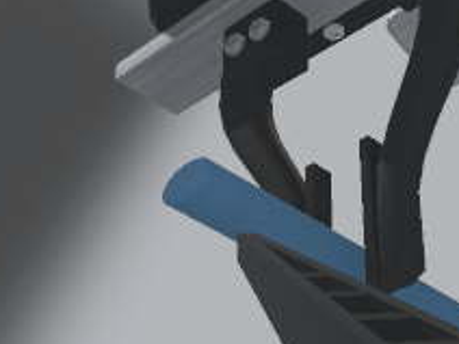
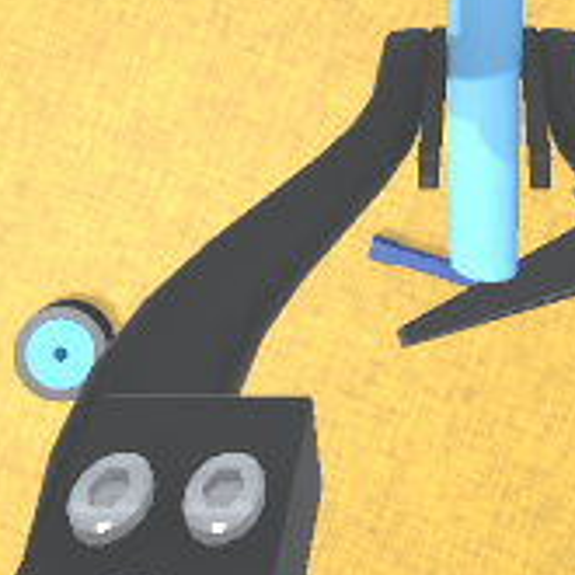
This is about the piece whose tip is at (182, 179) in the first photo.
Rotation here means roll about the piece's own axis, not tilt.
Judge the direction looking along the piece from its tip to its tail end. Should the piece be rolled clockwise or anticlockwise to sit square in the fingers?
Clockwise
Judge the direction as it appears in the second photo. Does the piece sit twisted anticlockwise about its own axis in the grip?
No
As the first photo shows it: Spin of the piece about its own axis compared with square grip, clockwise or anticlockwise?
Anticlockwise
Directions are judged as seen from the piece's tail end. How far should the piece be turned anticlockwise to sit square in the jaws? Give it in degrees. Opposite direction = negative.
13
